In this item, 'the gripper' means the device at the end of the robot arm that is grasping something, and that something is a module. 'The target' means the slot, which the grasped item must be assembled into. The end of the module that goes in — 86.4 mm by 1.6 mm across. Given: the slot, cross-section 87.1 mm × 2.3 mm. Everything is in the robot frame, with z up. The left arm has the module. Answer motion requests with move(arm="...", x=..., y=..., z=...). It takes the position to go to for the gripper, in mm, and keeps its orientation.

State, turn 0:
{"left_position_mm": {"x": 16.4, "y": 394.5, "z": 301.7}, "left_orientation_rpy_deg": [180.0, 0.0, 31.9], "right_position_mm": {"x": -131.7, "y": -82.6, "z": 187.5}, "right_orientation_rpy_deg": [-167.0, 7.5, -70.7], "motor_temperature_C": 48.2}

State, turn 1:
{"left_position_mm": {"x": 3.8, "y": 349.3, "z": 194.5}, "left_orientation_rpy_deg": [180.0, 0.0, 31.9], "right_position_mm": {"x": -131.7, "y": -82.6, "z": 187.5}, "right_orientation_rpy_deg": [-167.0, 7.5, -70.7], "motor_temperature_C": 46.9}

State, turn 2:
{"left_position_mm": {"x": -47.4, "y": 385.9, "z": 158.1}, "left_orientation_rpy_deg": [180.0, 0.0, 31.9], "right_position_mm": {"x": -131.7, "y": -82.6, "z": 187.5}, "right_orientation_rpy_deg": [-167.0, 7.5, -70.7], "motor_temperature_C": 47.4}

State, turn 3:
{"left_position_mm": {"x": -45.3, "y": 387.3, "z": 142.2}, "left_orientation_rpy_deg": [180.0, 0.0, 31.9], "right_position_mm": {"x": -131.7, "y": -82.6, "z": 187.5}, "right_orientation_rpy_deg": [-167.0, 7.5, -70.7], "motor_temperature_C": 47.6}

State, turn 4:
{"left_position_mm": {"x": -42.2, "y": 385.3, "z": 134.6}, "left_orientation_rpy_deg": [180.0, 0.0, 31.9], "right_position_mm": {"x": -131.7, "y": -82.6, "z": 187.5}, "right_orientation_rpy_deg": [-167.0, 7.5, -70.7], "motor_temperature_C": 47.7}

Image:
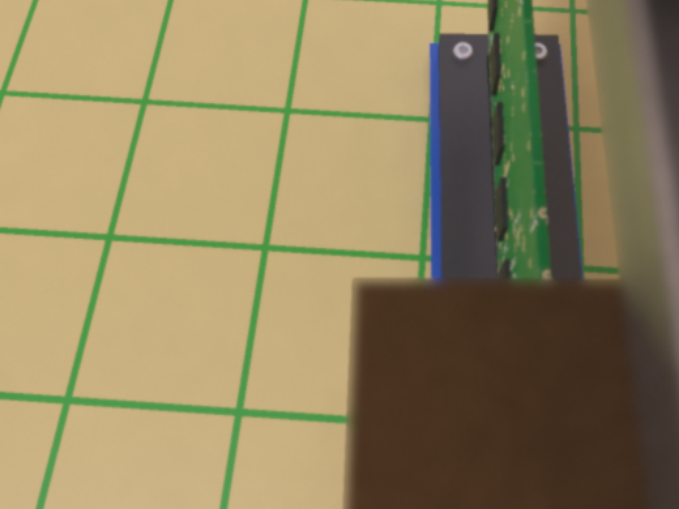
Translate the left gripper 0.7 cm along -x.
move(arm="left", x=-49.2, y=385.3, z=134.6)
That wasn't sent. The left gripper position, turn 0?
{"x": 16.4, "y": 394.5, "z": 301.7}
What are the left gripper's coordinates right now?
{"x": -42.2, "y": 385.3, "z": 134.6}
